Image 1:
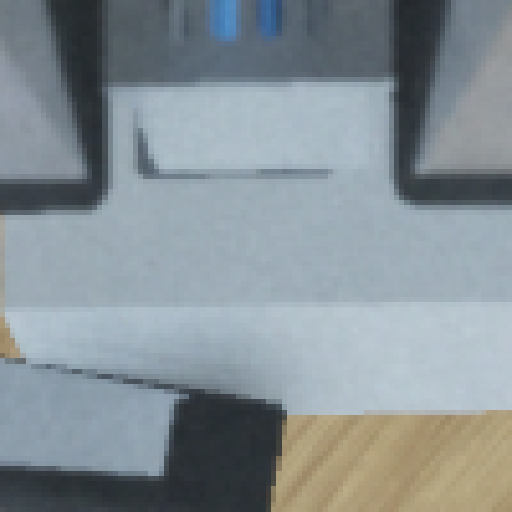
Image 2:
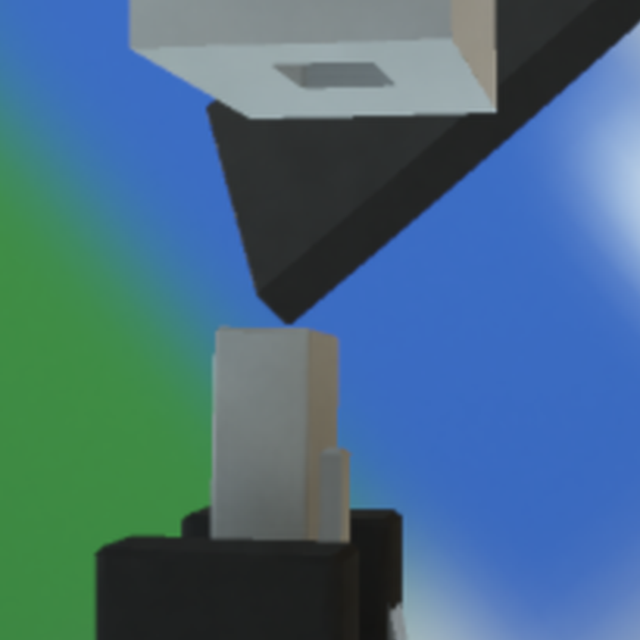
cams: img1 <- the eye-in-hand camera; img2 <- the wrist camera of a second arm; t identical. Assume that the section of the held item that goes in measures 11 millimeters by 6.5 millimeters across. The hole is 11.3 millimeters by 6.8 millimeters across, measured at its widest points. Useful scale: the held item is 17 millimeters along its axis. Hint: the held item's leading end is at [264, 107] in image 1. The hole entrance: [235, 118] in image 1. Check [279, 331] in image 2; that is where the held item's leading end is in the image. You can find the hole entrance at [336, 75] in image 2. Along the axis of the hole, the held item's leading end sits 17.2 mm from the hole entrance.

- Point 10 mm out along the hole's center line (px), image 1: [233, 68]
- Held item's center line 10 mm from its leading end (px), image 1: [255, 52]
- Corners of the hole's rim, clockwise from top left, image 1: [134, 61], [335, 58], [338, 175], [134, 179]
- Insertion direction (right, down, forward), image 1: [-0.06, 0.26, 0.96]
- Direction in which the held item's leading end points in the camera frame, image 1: [-0.01, 0.25, 0.97]
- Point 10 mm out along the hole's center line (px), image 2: [336, 223]
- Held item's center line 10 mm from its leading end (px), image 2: [276, 478]
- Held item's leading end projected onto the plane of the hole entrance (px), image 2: [279, 80]
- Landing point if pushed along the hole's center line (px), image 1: [264, 190]

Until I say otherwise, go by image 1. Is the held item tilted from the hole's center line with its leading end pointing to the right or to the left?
Right

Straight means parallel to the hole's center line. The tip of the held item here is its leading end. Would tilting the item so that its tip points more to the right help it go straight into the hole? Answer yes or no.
no

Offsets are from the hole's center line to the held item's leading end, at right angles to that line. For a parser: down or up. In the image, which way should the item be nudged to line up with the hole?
up

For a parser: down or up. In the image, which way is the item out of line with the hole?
down

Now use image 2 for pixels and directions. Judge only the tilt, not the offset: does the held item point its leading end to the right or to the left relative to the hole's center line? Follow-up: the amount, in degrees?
Right, 1 deg
